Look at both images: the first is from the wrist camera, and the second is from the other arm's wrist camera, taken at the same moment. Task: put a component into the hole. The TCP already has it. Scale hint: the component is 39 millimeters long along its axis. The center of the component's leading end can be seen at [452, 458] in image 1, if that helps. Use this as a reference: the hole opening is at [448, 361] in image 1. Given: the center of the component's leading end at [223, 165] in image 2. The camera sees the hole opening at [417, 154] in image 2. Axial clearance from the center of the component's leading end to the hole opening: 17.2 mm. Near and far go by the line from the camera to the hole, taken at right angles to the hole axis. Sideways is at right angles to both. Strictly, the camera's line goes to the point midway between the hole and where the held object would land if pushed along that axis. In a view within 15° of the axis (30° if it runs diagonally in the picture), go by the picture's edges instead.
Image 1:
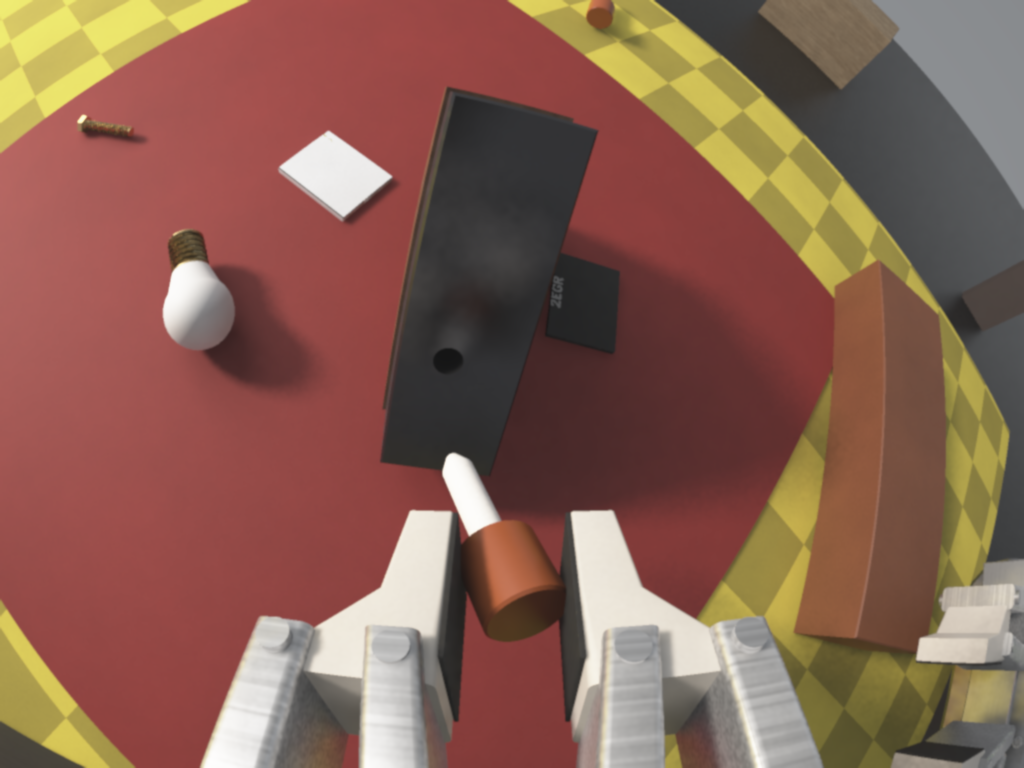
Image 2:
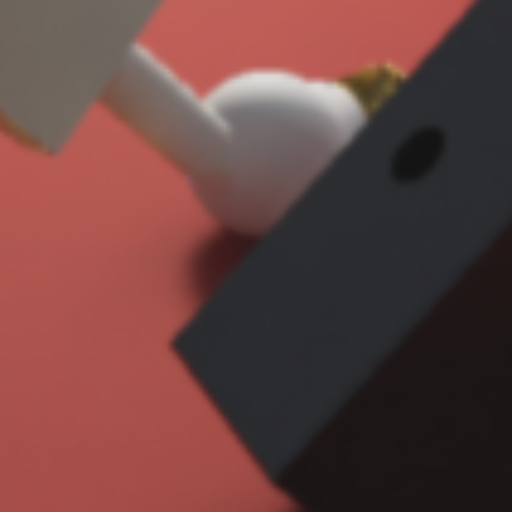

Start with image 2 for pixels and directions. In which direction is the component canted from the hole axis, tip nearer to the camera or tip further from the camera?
Further
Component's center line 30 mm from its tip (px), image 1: [507, 572]
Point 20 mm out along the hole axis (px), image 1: [451, 416]
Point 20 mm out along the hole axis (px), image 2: [279, 37]
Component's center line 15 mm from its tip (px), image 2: [133, 87]
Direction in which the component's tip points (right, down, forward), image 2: [0.64, 0.46, 0.62]
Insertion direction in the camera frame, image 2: [0.74, 0.53, 0.41]
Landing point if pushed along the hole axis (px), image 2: [343, 261]
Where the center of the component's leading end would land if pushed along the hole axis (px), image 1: [449, 409]
